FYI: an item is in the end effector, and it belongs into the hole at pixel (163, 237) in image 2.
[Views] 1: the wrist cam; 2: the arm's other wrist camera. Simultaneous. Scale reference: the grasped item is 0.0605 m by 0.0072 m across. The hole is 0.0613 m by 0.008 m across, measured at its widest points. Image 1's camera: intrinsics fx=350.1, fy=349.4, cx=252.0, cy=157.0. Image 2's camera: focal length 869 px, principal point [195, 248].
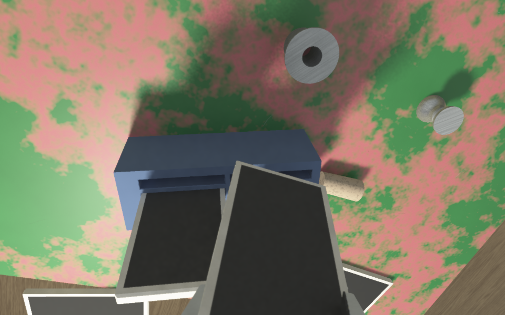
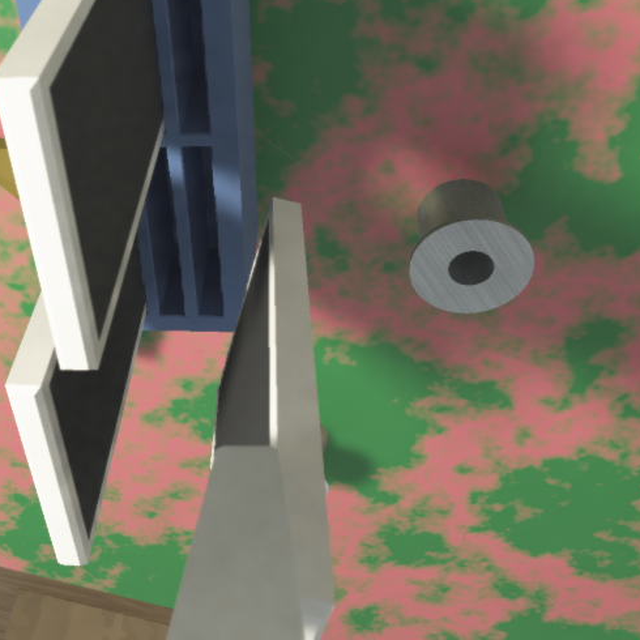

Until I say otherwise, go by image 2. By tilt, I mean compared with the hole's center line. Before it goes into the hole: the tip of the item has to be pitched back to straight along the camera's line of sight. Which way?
Toward the lens
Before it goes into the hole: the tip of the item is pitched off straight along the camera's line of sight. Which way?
Away from the lens
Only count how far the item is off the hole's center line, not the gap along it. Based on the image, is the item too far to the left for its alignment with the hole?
No
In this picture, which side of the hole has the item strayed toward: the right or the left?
It has strayed toward the right.
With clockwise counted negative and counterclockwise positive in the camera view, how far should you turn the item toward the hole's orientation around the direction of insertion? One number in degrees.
+16°
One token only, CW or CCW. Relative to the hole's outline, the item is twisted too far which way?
CW
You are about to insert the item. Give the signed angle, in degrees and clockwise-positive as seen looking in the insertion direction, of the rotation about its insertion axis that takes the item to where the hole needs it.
-16°
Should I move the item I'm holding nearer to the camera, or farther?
I should move it farther.
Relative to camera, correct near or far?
Far
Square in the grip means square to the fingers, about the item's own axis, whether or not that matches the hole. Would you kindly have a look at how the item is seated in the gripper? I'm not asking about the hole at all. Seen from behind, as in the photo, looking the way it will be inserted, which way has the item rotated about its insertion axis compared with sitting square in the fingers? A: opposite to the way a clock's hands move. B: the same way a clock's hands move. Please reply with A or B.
B
